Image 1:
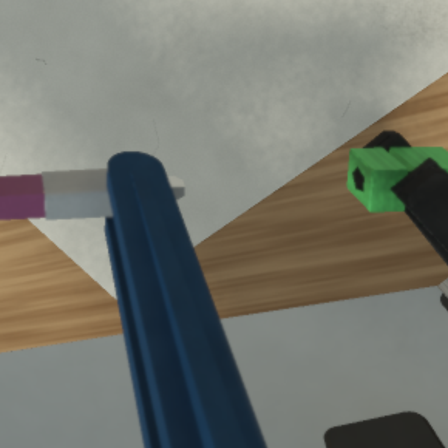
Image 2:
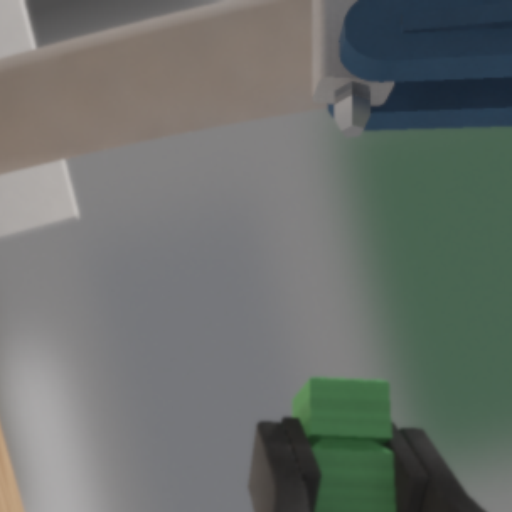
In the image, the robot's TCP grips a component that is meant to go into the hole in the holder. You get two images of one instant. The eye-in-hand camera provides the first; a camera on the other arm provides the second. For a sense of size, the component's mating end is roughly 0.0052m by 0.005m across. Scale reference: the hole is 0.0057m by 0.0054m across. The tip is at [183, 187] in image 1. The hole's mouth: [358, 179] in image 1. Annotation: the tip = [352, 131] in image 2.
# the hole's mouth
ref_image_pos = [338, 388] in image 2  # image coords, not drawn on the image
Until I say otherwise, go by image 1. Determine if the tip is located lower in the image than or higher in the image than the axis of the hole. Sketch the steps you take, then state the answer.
Tip at [183, 187], hole at [358, 179]
Gap along the axis ≈ 41.5 mm
Pushed straight in, it lands at [367, 184]
Its miss has a component of 4.8 px down in the image
Scale that way ≈ 4.7 px/mm
Offset = 4.8 / 4.7 = 1.0 mm
Answer: lower

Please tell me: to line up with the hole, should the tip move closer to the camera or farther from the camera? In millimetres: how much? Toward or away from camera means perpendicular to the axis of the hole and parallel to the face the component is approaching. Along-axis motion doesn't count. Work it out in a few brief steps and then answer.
Image 1: tip at [183, 187], hole at [358, 179]
Image 2: tip at [352, 131], hole at [338, 388]
Let g be the gap along the axis, d the offset away from image 1's camera, and s the offset downward in image 1
s ≈ 1.0 mm
In image 1 it looks 35.8 mm out along the axis: 0.9 g + 0.43 d = 35.8
In image 2 it looks 3.3 mm across the axis (right is positive): -0.7 d + 0.71 s = 3.3
Solving: g = 41.5 mm, d = -3.7 mm
Answer: 3.7 mm farther

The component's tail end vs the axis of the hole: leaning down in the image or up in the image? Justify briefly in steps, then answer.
Tip at [183, 187]
30 mm back along its center line: [49, 195]
If it were straight, that would be at [49, 190]
The difference has a component of 4.3 px down in the image
At about 4.74 px/mm, that's 4.3 / 4.74 = 0.9 mm
Its tail end leans asin(0.9 / 30) = 2° that way, so its tip points up in the image
Answer: down
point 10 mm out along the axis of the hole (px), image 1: [315, 180]
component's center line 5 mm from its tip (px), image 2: [352, 103]
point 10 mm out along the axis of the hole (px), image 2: [336, 320]
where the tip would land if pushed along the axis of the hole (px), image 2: [362, 391]

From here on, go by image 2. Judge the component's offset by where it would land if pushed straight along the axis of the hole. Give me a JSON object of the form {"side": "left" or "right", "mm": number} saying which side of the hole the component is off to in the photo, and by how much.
{"side": "right", "mm": 3.2}

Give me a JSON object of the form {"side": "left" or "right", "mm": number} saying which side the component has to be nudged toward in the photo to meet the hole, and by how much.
{"side": "left", "mm": 3.2}
